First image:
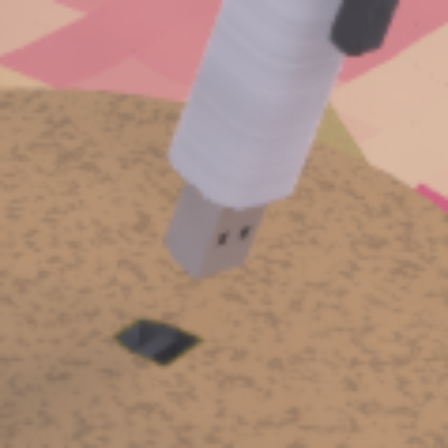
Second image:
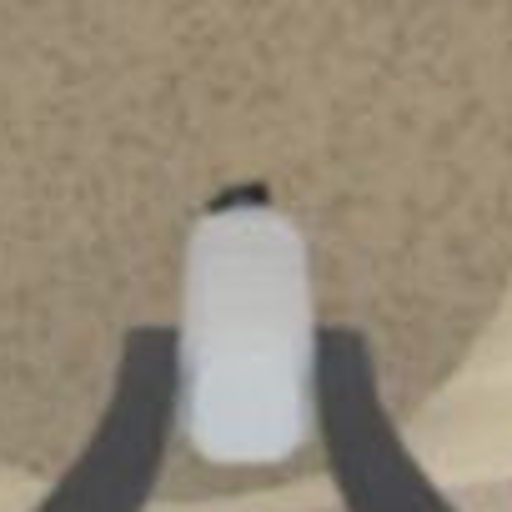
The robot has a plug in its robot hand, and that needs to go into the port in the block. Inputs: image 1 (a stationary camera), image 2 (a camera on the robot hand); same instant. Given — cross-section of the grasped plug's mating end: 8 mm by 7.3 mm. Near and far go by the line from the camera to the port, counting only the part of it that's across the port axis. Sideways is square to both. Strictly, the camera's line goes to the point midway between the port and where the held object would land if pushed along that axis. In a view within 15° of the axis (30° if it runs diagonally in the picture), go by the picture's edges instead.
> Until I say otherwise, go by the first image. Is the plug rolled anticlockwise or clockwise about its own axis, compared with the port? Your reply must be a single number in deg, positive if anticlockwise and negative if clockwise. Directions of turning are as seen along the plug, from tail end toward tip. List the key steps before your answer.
Across its tip, its midline runs from [179, 237] to [219, 273]
Matched to the port, that would run from [174, 239] to [224, 271]
So it's rolled about 15° clockwise
Answer: -15

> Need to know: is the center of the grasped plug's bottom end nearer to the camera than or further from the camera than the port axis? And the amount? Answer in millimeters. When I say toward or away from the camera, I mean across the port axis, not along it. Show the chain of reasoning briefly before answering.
The first image: tip at [199, 255], port at [155, 340]
The second image: tip at [246, 237], port at [243, 219]
Let g be the gap along the axis, d the offset away from the first image's camera, and s the offset to the right in the first image
s ≈ 3.5 mm
In the first image it looks 10.7 mm out along the axis: 0.87 g + 0.5 d = 10.7
In the second image it looks 1.3 mm across the axis (right is positive): -0.95 d + 0.33 s = 1.3
Solving: g = 12.4 mm, d = -0.2 mm
Answer: nearer, 0.2 mm

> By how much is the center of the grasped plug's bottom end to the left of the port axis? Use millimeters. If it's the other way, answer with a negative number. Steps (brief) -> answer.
Tip at [199, 255], port at [155, 340]
Gap along the axis ≈ 12.5 mm
Pushed straight in, it lands at [184, 346]
Its miss has a component of 29.4 px to the right
Scale that way ≈ 8.36 px/mm
Offset = 29.4 / 8.36 = 3.5 mm
Answer: -3.5

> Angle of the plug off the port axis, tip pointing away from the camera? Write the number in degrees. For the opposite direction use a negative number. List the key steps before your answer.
If it were straight, the plug would be seen about 62° from end-on
It's seen about 56° from end-on
Its tail end leans 62 - 56 = 6° nearer to the camera, so its tip points further from the camera
Answer: +6

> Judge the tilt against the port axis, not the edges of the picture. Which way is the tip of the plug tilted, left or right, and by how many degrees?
Left, 9 degrees
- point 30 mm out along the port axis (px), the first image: [191, 118]
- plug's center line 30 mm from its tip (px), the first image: [276, 48]
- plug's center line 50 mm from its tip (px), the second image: [245, 402]
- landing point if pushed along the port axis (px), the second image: [265, 204]

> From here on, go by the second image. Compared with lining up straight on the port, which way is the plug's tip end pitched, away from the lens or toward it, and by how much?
Away from the lens, 7°

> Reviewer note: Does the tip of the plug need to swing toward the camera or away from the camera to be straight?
The tip needs to swing 7° toward the camera.
